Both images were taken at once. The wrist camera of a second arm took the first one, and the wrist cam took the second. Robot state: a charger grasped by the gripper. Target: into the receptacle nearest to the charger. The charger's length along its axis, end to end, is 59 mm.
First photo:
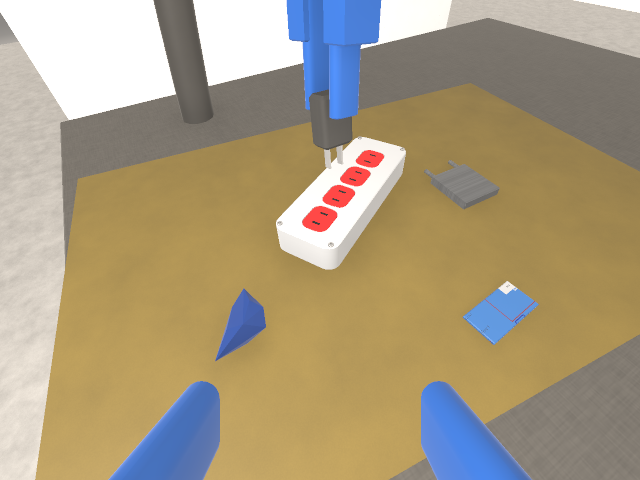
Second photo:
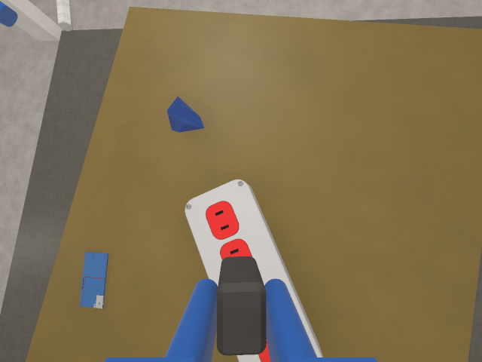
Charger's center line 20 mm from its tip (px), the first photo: (332, 142)
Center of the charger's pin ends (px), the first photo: (334, 165)
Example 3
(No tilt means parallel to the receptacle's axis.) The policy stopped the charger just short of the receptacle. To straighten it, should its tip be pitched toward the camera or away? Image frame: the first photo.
Its tip should be pitched away from the camera.
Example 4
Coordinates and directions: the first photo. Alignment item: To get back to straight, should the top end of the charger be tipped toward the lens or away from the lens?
The top end should be tipped 11.9° toward the lens.
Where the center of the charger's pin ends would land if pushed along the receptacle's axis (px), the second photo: (244, 258)
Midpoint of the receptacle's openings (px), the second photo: (237, 259)
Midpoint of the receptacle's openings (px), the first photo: (338, 195)
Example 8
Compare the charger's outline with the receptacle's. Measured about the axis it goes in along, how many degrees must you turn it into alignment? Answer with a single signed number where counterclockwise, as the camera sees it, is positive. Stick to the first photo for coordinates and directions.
+23.2 degrees
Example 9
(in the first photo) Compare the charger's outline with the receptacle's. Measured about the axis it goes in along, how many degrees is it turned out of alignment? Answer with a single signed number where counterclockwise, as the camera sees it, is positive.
-23.2 degrees
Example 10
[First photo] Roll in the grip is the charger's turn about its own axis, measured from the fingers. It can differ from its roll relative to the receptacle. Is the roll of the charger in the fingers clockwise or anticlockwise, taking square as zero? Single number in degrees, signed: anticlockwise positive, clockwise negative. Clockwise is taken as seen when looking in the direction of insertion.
0.1
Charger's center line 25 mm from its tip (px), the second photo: (239, 284)
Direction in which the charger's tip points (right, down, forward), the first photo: [0.08, 0.82, 0.57]
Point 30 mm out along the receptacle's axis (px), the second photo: (229, 269)
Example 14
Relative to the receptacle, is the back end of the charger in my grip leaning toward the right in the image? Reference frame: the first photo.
No
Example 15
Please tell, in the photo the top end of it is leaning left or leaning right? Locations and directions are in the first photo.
left
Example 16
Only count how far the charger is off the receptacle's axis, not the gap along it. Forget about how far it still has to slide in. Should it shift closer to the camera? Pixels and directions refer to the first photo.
Yes
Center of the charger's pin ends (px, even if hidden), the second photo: (237, 268)
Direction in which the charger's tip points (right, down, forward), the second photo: [-0.04, 0.04, 1.00]
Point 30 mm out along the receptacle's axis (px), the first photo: (339, 168)
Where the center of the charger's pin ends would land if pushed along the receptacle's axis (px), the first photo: (334, 193)
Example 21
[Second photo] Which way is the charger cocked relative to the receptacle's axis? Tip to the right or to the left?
Left
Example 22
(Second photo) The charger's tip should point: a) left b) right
b
